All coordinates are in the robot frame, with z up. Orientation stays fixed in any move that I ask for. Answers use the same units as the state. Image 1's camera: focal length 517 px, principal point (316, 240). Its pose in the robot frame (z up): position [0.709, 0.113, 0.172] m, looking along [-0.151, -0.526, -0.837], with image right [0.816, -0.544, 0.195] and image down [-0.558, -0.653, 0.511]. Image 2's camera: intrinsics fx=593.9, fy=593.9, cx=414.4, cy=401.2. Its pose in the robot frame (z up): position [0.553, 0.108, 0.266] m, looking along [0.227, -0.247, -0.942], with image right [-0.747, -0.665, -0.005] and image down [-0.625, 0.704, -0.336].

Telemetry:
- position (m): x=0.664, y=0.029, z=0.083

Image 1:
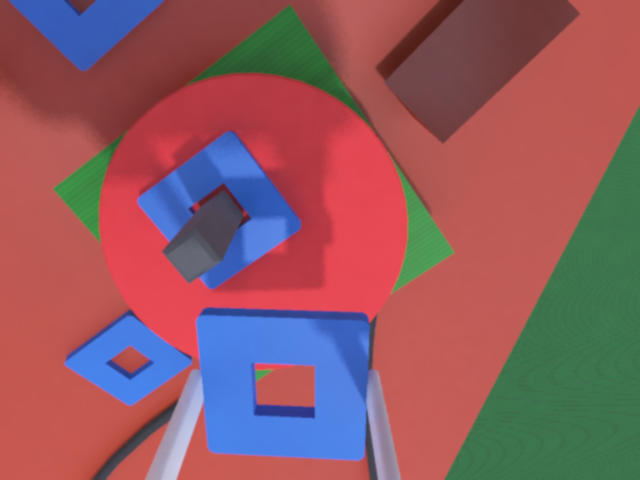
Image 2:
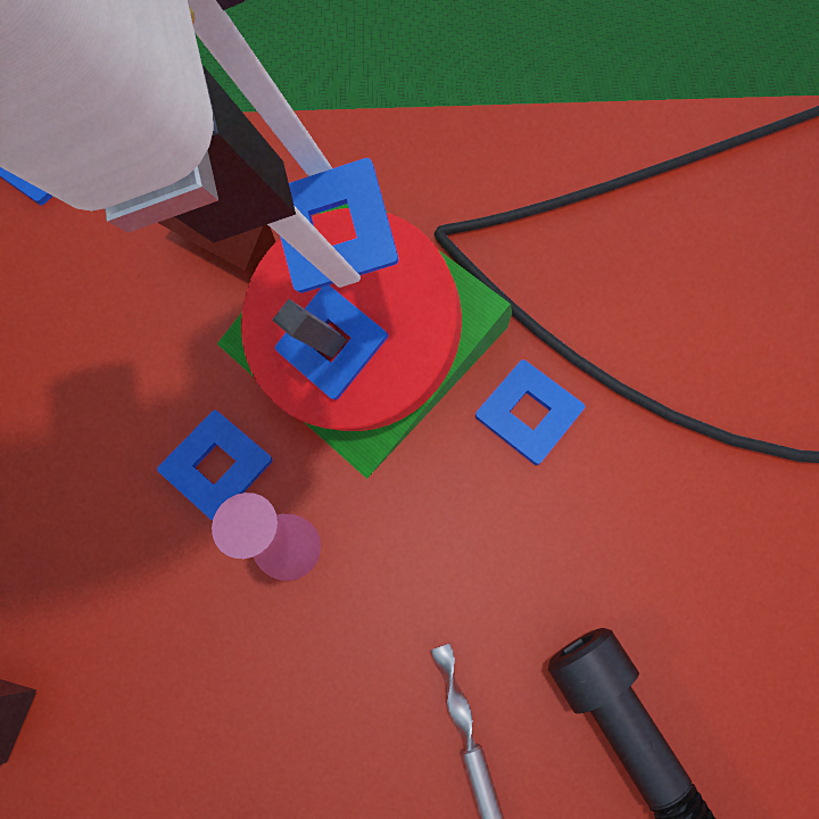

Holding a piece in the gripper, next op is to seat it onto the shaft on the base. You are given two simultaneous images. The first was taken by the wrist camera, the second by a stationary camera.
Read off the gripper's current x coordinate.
0.664
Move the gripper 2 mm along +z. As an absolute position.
x=0.664, y=0.029, z=0.085
